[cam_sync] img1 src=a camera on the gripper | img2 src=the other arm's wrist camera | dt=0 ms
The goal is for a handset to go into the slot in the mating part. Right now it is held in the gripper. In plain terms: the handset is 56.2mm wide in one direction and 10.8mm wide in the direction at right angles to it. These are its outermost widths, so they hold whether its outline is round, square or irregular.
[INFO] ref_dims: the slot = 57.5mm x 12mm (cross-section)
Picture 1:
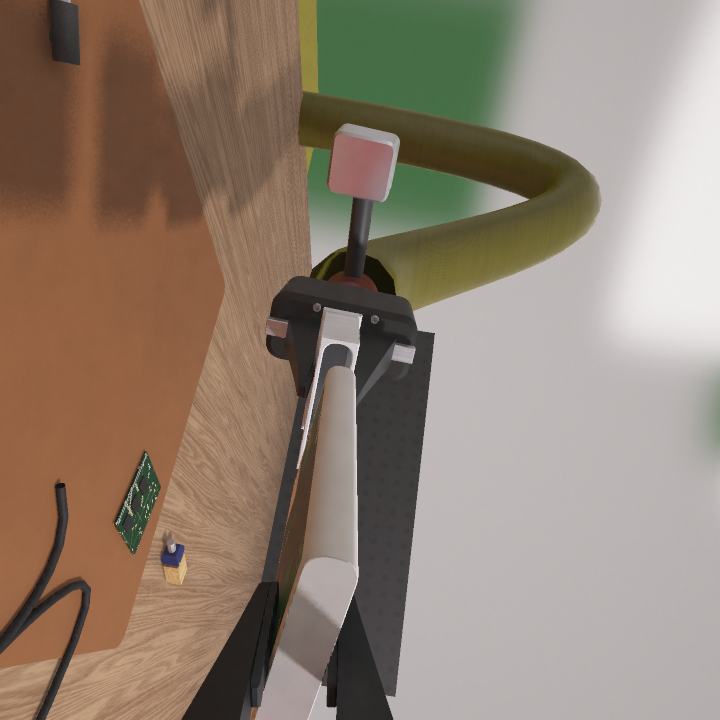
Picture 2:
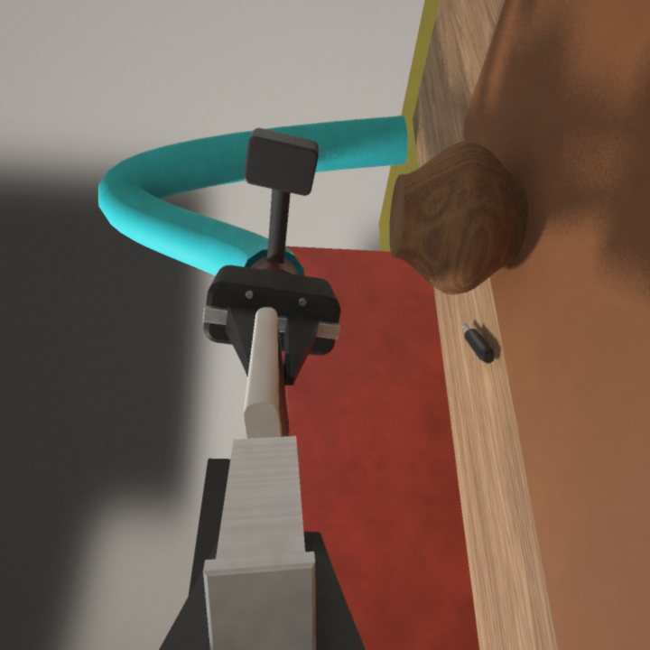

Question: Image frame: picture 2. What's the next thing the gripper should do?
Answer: Roll the handset 5° anticlockwise, as seen from its tail end. Then slide it straight in.
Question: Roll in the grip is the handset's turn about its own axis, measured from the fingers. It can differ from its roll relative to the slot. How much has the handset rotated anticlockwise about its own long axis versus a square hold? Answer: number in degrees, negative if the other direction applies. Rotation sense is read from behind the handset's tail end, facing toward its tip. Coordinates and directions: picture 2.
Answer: -15
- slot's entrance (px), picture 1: (327, 408)
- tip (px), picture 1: (323, 433)
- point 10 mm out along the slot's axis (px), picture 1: (325, 418)
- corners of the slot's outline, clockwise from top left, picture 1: (325, 341), (354, 347), (328, 470), (301, 465)
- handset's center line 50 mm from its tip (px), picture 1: (315, 508)
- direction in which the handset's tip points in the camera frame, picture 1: [-0.03, -0.31, 0.95]
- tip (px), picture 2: (270, 481)
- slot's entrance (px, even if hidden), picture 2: (269, 536)
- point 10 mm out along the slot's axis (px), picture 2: (269, 512)
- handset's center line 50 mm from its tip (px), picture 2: (271, 409)
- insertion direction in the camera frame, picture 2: [0.11, 0.30, -0.95]
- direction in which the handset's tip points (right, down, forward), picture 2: [0.11, 0.30, -0.95]
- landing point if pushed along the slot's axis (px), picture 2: (269, 535)
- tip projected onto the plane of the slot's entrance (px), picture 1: (326, 408)
